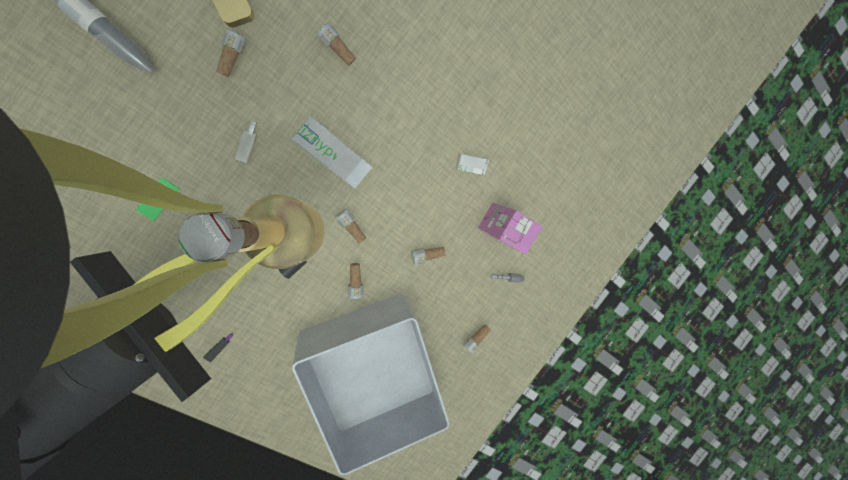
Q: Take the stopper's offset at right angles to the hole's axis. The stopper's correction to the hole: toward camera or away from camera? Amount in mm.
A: Away from camera, 2.8 mm.

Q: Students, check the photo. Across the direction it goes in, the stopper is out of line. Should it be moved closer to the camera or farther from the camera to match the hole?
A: Farther
